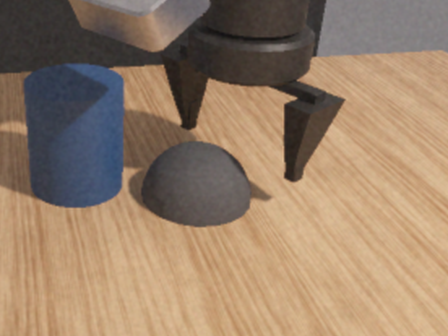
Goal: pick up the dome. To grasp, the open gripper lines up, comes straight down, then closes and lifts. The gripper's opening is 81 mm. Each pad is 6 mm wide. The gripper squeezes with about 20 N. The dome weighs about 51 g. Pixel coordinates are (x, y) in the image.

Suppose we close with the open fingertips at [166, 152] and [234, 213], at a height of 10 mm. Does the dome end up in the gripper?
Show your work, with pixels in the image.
Way in: clear.
The fingers overlap it by 24 mm from their tips.
Width at the pads: 64 mm
Once gripped, the pads press on it about 20° from head-on.
Weight: about 51 g
Center of mass: [197, 178], 2 mm horizontally from the middle of where it's gripped
The pads can hold that.
Answer: Yes
